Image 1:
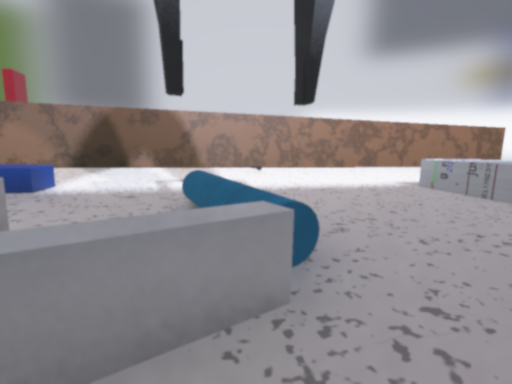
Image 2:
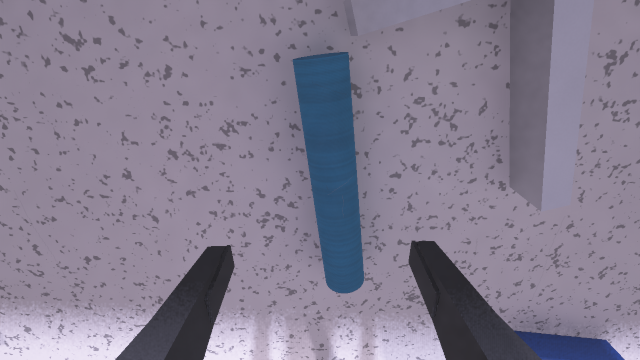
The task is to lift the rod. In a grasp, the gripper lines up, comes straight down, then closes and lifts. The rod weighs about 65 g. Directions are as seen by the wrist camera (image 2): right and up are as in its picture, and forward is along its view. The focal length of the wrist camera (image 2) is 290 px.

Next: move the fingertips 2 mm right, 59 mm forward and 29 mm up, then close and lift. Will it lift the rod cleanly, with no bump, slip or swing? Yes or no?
Yes

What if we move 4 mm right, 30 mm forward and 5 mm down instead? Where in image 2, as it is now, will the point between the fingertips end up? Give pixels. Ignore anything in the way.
(330, 247)
